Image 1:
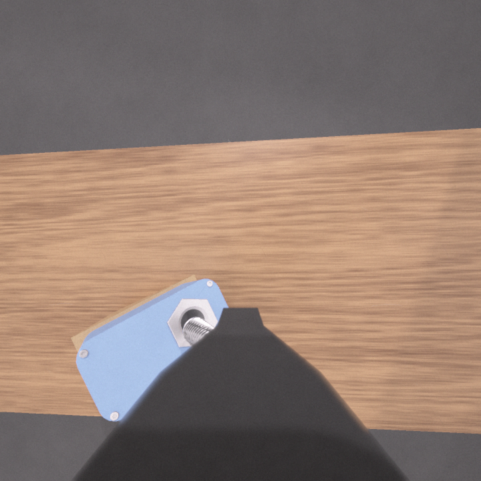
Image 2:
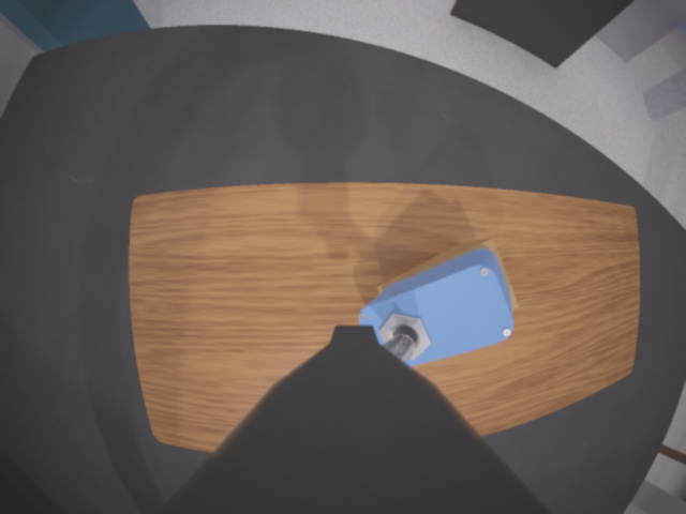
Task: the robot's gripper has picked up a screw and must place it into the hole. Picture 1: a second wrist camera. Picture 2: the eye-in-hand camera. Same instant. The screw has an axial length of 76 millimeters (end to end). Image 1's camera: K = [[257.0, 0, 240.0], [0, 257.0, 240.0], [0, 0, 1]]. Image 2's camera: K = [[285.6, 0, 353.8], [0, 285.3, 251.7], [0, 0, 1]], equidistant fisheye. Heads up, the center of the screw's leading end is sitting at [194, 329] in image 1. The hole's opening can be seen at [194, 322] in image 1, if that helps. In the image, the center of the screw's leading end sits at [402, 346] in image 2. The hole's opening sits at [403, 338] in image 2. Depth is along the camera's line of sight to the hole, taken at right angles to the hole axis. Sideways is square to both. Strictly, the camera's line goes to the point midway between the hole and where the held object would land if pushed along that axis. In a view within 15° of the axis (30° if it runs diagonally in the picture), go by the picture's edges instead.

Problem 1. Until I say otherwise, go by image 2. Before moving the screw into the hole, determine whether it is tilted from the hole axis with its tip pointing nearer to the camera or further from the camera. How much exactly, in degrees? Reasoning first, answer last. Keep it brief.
Tip at [402, 346]
10 mm back along its center line: [396, 351]
If it were straight, that would be at [397, 354]
The difference has a component of 2.3 px nearer to the camera
At about 1.42 px/mm, that's 2.3 / 1.42 = 1.6 mm
Its rear end leans asin(1.6 / 10) = 9° that way, so its tip points further from the camera
Answer: further, 9 deg

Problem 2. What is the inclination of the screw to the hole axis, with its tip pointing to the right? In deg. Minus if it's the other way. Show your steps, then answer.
Tip at [402, 346]
10 mm back along its center line: [396, 351]
If it were straight, that would be at [397, 354]
The difference has a component of 2.3 px to the left
At about 1.76 px/mm, that's 2.3 / 1.76 = 1.3 mm
Its rear end leans asin(1.3 / 10) = 7° that way, so its tip points to the right
Answer: 7

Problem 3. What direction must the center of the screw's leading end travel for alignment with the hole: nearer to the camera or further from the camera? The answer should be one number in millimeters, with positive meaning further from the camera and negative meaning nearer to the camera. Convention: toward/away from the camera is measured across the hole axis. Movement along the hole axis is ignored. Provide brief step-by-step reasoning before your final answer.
Image 2: tip at [402, 346], hole at [403, 338]
Image 1: tip at [194, 329], hole at [194, 322]
Let g be the gap along the axis, d the offset away from image 2's camera, and s the offset to the right in image 2
s ≈ 2.3 mm
In image 2 it looks 4.3 mm out along the axis: 0.56 g + 0.83 d - 0.01 s = 4.3
In image 1 it looks 4.0 mm across the axis (down is positive): -0.98 d - 0.19 s = 4.0
Solving: g = 14.4 mm, d = -4.5 mm
Answer: 4.5

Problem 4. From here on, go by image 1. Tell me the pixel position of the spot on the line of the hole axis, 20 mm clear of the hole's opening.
[203, 324]

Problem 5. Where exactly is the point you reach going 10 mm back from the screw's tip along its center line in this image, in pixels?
[200, 334]

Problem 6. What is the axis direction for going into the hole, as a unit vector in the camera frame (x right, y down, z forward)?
[-0.46, 0.20, 0.86]

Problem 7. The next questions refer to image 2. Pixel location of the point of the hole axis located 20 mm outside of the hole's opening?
[392, 353]

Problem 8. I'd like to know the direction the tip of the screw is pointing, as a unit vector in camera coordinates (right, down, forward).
[0.49, 0.00, 0.87]

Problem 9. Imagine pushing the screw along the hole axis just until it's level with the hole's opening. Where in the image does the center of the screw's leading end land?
[410, 335]

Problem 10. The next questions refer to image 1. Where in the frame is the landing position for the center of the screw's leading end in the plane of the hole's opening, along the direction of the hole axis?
[188, 327]
